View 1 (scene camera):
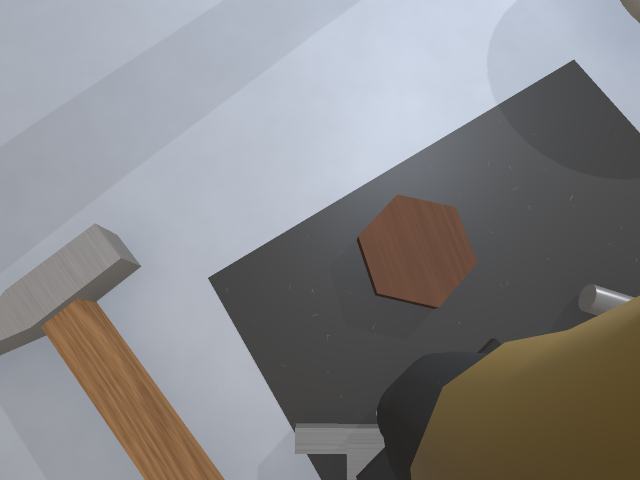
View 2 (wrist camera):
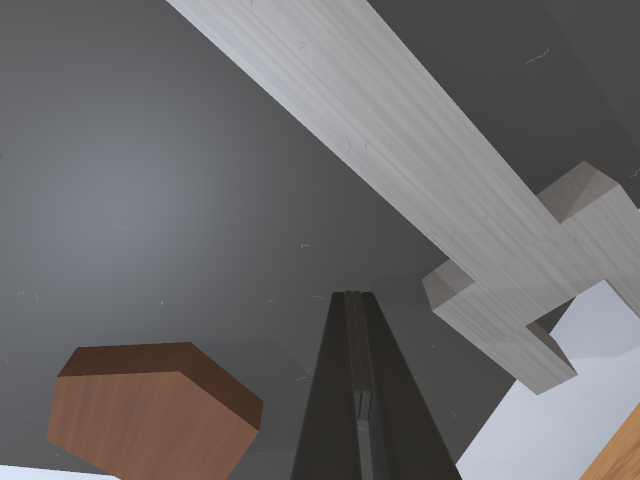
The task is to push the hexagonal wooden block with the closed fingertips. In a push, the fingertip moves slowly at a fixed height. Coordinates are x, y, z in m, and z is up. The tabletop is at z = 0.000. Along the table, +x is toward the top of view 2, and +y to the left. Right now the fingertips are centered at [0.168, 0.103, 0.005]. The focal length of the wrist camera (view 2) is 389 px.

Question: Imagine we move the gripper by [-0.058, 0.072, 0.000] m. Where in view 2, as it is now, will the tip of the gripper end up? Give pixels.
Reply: [160, 415]

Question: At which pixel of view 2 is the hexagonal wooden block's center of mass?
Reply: [157, 420]

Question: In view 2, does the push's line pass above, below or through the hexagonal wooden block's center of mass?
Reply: Through it

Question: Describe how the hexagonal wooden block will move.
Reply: It slides along with almost no turn.
